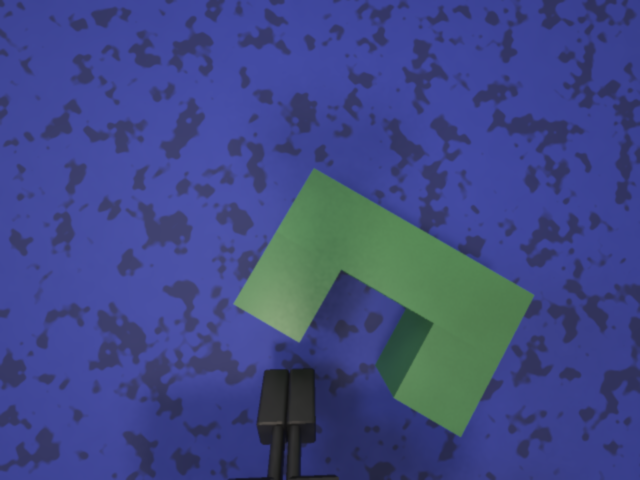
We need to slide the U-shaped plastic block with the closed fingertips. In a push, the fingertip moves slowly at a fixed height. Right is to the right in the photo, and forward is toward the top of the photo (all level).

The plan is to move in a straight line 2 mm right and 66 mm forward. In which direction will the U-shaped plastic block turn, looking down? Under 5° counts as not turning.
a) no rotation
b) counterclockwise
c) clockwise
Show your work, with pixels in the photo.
The push goes from (290, 379) to (296, 210).
In the photo, it goes mostly up.
The center of mass is at (380, 286).
The push's line passes left of the center of mass.
Pushing up, left of the center of mass, turns it clockwise.
Answer: c

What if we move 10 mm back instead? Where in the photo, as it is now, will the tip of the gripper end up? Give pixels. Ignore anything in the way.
(290, 405)

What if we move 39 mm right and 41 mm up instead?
(433, 445)
